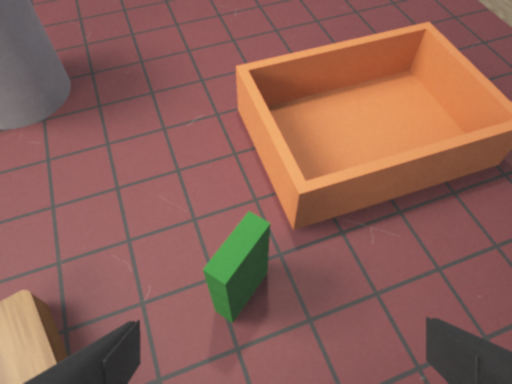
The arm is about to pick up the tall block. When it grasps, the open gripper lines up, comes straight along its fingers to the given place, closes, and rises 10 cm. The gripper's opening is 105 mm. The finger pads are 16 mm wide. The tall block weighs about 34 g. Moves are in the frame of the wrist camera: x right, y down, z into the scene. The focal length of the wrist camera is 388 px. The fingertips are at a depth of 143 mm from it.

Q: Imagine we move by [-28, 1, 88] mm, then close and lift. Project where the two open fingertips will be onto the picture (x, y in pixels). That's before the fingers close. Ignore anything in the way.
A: [138, 286] and [314, 284]

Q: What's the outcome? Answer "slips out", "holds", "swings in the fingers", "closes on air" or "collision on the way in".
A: holds

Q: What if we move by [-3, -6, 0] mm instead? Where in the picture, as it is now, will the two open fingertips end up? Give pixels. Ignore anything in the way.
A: [132, 323] and [417, 320]

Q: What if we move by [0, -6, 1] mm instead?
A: [142, 324] and [425, 321]
